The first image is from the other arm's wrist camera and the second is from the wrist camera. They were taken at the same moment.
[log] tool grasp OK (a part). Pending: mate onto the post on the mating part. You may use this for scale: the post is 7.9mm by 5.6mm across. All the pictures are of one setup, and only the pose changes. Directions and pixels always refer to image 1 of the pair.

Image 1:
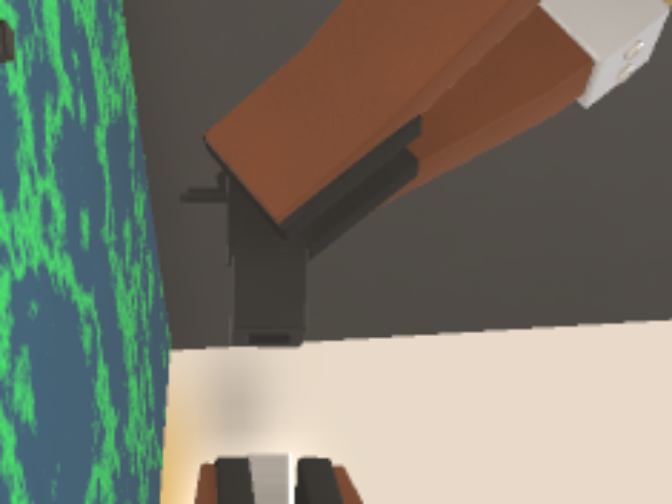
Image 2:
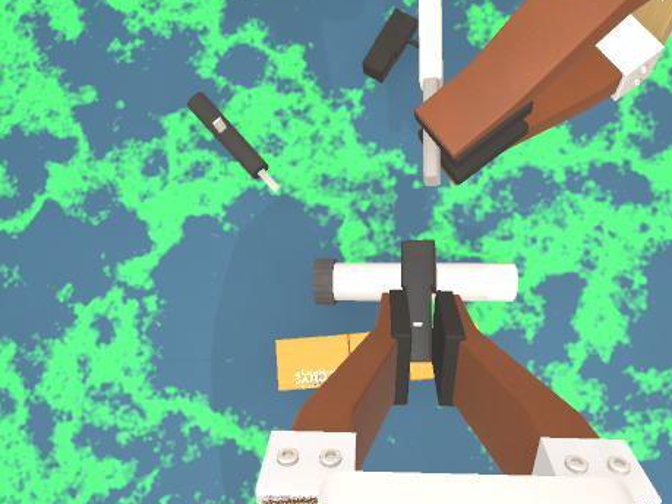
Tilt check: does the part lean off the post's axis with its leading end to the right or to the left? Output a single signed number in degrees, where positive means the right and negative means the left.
0
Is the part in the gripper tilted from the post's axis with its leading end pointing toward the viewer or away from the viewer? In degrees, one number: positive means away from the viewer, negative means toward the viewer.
0
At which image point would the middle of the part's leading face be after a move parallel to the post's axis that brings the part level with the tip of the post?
[268, 461]
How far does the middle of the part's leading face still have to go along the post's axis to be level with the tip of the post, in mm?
22.9 mm

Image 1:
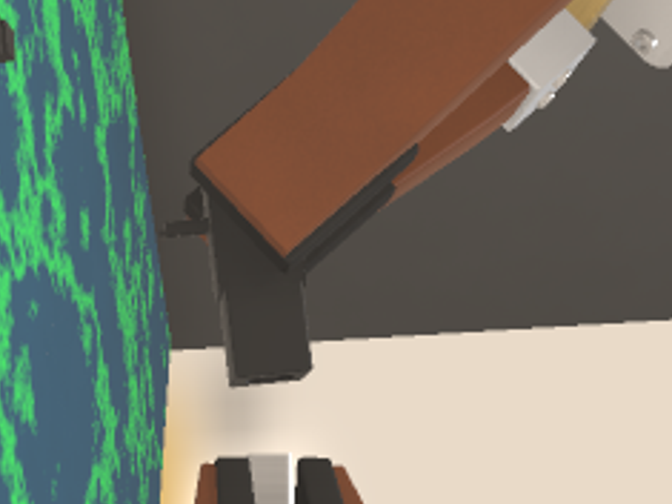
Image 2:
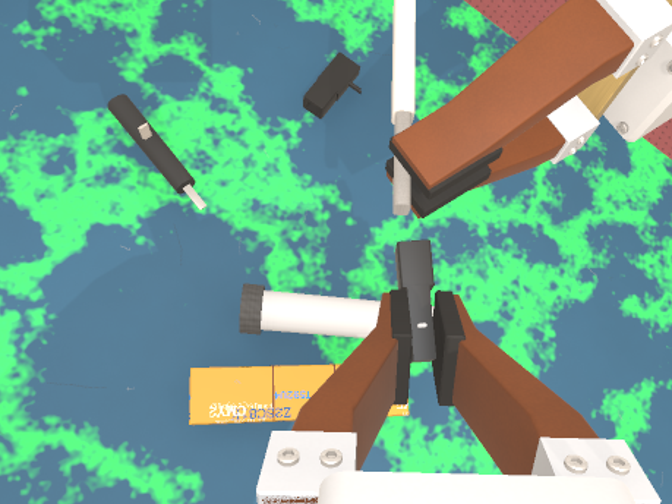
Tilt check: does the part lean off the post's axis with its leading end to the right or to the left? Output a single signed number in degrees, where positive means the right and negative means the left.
+7
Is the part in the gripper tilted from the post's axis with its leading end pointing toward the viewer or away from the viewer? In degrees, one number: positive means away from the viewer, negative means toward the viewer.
+7
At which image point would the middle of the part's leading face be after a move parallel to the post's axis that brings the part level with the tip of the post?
[270, 452]
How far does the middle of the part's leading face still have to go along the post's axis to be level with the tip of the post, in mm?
13.0 mm

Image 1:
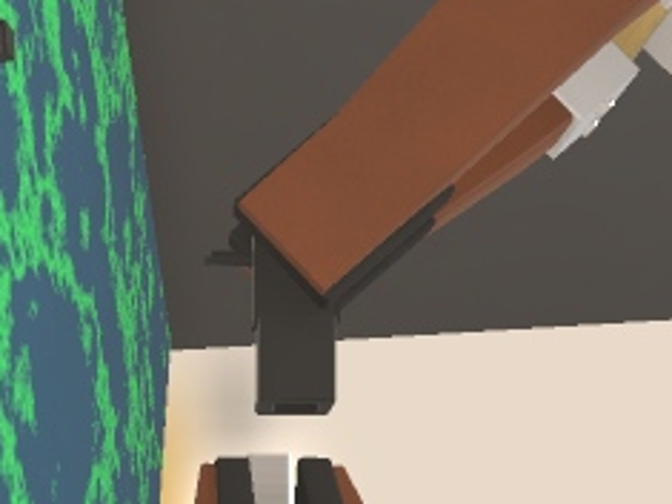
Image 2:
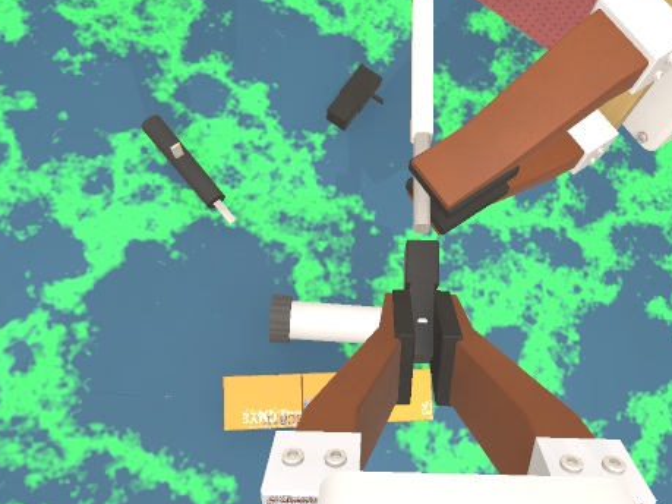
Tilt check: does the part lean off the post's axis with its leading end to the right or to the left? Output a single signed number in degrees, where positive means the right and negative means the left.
0
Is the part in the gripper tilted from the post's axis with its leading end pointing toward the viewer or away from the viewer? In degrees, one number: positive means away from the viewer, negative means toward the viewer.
-1
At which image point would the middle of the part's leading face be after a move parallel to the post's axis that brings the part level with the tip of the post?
[294, 457]
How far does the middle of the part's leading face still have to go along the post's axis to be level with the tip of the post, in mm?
9.0 mm

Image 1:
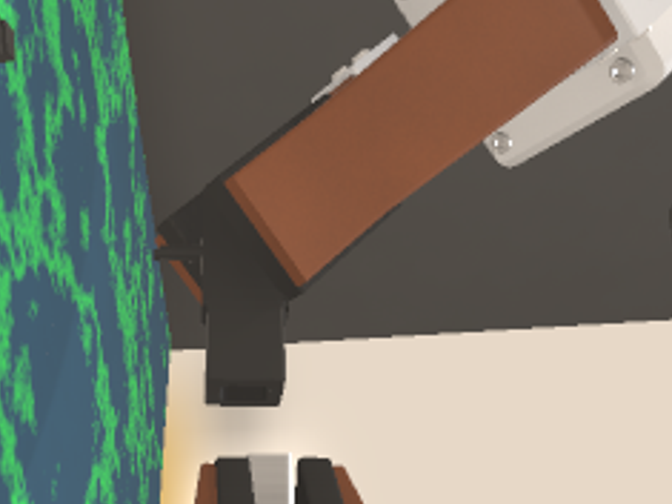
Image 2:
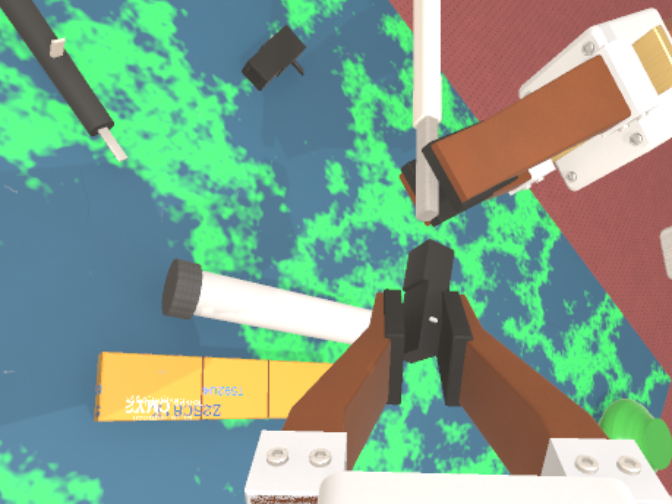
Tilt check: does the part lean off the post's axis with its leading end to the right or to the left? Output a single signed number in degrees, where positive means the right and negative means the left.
0
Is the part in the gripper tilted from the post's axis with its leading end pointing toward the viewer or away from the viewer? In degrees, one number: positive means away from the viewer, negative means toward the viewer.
-10
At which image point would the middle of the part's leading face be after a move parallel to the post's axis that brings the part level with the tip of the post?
[243, 451]
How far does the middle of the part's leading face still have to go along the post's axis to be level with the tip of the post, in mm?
10.0 mm
